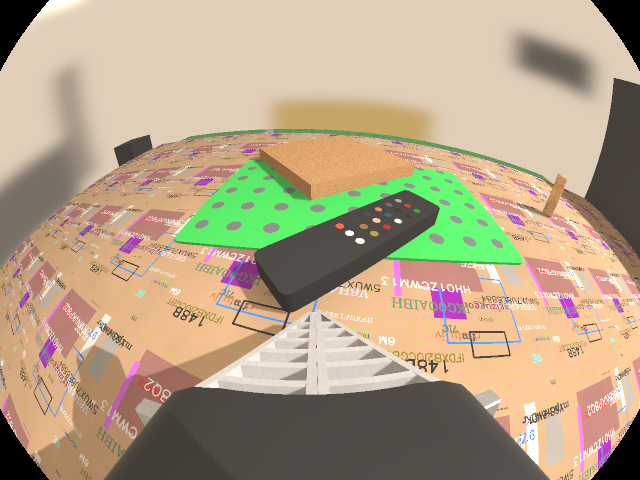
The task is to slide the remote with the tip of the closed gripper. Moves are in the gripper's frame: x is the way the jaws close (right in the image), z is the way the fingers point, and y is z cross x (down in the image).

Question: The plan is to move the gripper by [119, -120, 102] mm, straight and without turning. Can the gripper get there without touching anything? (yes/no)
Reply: yes

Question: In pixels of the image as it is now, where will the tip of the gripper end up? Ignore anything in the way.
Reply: [422, 164]
